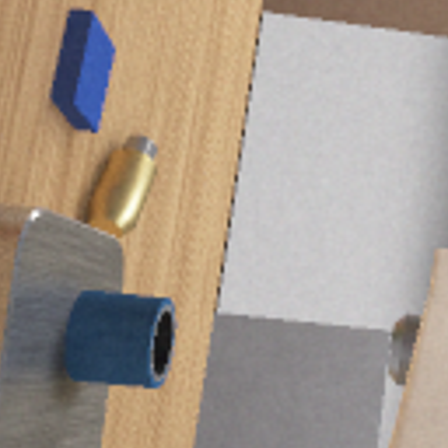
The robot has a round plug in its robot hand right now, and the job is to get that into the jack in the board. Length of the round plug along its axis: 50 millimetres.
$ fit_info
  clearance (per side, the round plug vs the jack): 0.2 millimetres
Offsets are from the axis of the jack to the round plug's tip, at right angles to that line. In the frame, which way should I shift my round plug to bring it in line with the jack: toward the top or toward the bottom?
bottom
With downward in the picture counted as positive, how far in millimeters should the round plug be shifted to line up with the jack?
+3.4 mm
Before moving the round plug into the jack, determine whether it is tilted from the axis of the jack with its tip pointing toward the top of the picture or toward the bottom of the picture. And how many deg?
Up, 1°
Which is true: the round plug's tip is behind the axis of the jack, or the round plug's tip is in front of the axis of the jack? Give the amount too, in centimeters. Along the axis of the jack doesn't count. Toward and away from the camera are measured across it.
Unclear from this view: probably between 3.30 cm in front and 2.20 cm in front. I'd look again from closer, or from another side.
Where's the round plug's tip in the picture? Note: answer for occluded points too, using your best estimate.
[391, 347]
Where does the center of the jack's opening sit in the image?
[162, 343]
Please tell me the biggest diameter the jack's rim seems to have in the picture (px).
67 px
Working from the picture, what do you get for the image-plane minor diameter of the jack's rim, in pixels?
18 px
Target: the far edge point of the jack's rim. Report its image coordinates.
[171, 343]
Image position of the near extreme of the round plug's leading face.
[390, 347]
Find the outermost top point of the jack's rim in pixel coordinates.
[167, 310]
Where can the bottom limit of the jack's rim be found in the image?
[158, 376]
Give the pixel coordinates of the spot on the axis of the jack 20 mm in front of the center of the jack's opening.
[268, 353]
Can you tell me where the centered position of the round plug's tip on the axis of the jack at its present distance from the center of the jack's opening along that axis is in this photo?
[394, 366]
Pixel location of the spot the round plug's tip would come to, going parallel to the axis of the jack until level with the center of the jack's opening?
[125, 320]
